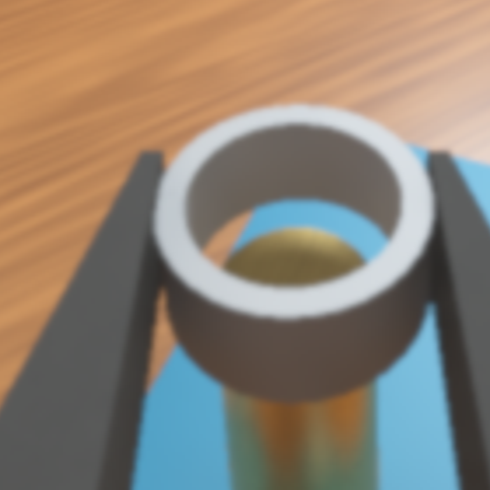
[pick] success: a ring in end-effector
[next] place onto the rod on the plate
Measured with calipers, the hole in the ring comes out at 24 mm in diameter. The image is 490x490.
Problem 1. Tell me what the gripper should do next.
Move the ring 2 mm further from the camera. Then push it straight on.
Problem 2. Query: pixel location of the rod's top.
(294, 291)
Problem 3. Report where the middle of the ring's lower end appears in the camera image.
(297, 279)
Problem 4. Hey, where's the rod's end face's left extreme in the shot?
(212, 296)
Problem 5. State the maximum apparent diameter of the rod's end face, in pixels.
164 px
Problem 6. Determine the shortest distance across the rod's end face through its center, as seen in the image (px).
137 px
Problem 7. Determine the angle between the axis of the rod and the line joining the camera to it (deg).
42°
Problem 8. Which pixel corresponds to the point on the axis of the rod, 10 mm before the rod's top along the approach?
(291, 225)
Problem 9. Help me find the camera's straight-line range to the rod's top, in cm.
13.0 cm
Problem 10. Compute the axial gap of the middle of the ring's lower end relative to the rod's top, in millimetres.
4 mm
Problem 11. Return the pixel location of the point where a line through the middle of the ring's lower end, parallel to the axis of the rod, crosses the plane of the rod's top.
(298, 305)
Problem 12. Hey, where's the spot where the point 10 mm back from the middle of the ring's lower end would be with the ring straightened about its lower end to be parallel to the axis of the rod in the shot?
(294, 211)
